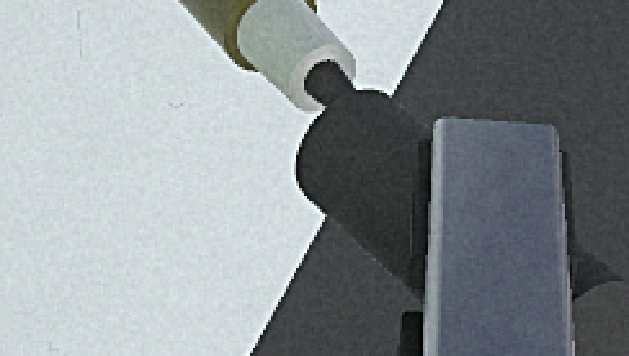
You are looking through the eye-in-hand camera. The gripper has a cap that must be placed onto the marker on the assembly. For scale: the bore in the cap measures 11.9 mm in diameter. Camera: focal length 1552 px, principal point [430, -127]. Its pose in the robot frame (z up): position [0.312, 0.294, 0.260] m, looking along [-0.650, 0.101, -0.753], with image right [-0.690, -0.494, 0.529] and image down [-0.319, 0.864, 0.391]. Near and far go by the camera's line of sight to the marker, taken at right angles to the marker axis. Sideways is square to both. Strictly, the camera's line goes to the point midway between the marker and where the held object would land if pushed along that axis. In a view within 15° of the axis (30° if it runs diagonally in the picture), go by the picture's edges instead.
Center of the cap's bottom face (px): [348, 146]
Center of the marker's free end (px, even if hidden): [358, 115]
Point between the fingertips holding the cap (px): [480, 250]
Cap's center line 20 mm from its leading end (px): [456, 237]
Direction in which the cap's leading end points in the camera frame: [-0.60, -0.35, 0.72]
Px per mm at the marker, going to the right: 8.2
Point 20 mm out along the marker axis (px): [445, 205]
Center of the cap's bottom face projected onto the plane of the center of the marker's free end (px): [302, 97]

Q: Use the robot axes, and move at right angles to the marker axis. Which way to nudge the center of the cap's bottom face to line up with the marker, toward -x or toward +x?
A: -x

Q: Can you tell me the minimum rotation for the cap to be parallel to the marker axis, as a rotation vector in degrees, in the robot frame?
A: [-4, 4, 0]

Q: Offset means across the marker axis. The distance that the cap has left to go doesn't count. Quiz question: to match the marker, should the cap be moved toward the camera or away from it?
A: Away from it

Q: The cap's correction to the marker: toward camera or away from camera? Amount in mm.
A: Away from camera, 8.7 mm.

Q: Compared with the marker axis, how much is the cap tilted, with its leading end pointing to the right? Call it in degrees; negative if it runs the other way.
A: -5

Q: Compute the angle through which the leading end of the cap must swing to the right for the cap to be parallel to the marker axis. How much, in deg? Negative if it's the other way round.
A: 5
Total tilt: 5°
